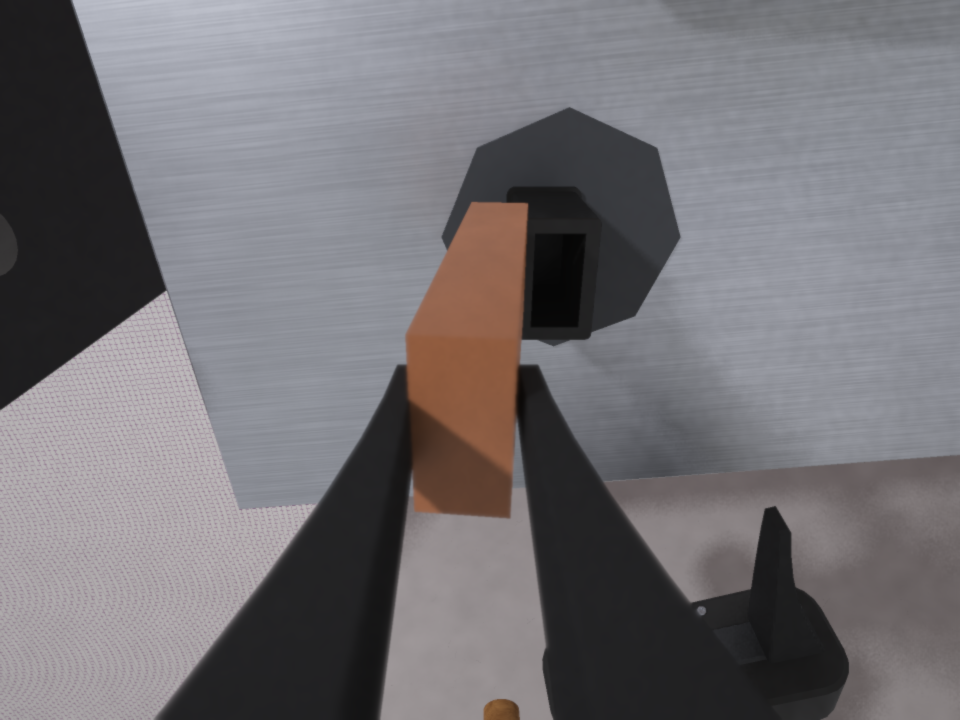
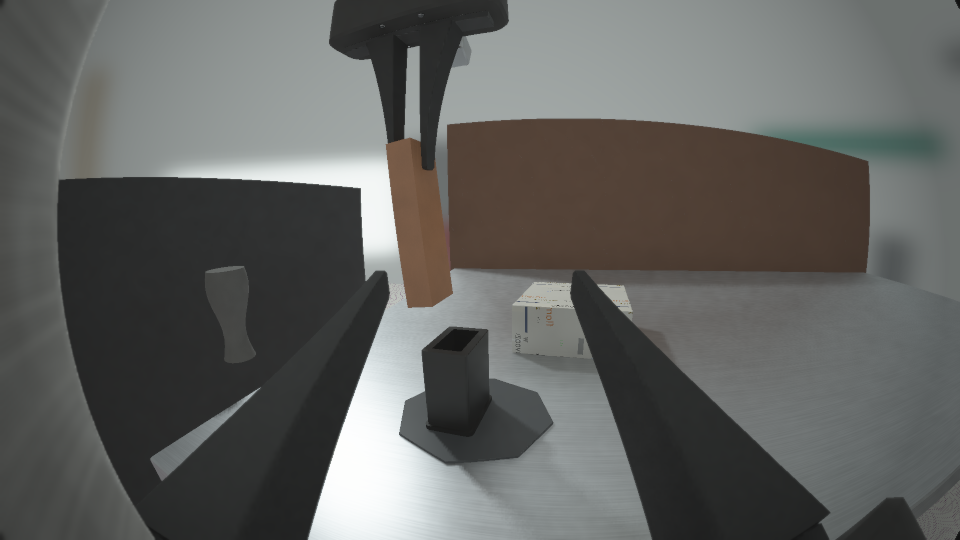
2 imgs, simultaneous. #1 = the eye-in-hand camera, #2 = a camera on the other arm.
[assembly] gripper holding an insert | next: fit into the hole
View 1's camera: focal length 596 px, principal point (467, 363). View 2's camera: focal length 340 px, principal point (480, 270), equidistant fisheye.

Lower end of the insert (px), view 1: (498, 257)
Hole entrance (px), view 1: (557, 282)
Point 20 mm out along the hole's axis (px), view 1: (564, 298)
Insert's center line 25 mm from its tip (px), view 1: (494, 278)
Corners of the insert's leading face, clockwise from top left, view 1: (471, 202), (528, 203), (523, 309), (471, 307)
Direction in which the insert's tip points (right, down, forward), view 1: [0.11, -0.44, 0.89]
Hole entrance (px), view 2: (457, 339)
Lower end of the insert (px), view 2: (431, 300)
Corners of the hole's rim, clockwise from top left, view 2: (431, 348), (453, 328), (479, 331), (461, 351)
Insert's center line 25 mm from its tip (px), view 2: (426, 268)
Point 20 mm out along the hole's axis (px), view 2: (455, 312)
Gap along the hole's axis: 23.1 mm
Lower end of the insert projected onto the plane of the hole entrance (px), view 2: (433, 328)
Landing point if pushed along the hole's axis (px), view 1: (495, 242)
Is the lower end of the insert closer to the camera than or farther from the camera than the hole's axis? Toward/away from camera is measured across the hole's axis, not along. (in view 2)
Farther
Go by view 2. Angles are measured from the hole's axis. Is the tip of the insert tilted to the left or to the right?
The tip is tilted to the right.
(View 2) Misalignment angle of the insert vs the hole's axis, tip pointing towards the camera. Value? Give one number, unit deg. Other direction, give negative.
+2.1
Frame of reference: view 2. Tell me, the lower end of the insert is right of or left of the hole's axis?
Left
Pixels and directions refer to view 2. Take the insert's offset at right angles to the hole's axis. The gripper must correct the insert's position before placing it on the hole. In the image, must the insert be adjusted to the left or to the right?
To the right
